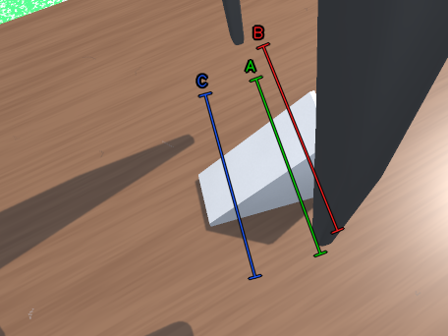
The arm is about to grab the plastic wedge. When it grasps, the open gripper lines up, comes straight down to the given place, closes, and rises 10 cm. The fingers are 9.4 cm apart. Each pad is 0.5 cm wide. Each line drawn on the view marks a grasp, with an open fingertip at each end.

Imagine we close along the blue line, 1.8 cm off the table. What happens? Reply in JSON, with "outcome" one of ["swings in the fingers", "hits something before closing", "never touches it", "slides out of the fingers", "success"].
{"outcome": "never touches it"}
